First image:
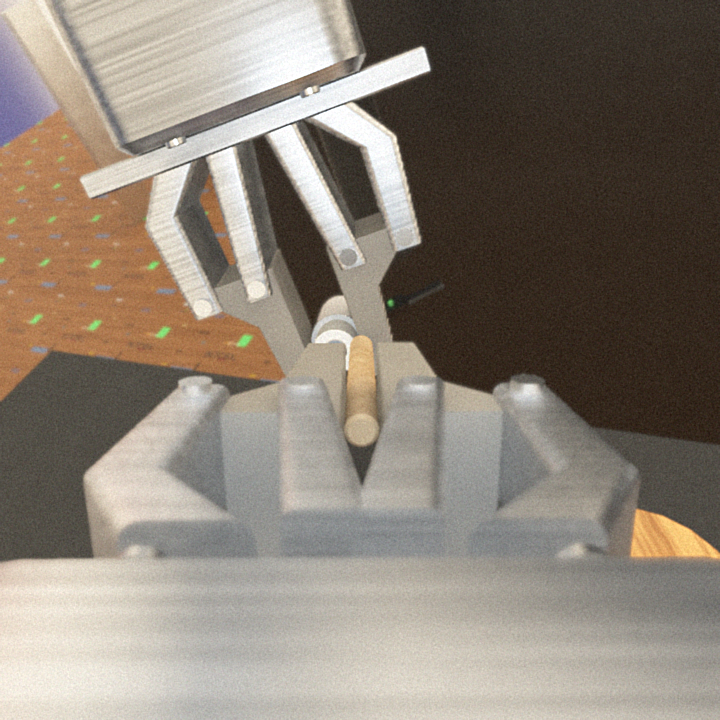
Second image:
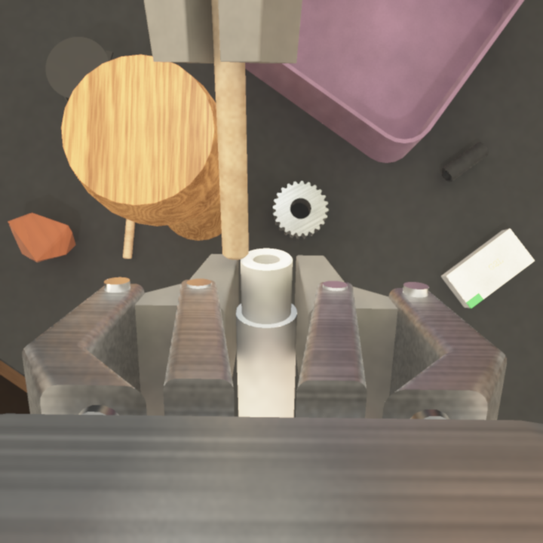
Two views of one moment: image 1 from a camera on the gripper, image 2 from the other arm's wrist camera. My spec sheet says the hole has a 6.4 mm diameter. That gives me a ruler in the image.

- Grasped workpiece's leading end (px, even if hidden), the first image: [361, 345]
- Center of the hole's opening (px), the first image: [335, 352]
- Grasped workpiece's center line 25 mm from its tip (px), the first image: [361, 373]
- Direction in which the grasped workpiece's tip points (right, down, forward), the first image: [0.00, -0.26, 0.97]
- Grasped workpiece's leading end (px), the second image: [235, 255]
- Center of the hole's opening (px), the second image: [266, 257]
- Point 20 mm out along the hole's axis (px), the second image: [266, 173]
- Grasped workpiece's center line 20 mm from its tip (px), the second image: [233, 171]
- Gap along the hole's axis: 0.2 mm
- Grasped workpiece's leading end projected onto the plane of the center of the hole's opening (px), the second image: [235, 256]
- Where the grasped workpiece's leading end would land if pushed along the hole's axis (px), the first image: [361, 345]
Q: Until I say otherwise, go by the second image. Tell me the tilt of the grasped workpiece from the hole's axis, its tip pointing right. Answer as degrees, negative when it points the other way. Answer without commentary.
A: 0
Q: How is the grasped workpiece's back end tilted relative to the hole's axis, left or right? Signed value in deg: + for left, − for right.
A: 0
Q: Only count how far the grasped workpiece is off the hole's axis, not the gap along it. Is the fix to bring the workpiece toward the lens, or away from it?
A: Toward the lens, 0.9 mm.
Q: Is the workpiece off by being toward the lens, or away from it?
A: Away from the lens, 0.9 mm.
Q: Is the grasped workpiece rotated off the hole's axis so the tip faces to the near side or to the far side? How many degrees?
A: 1° to the near side
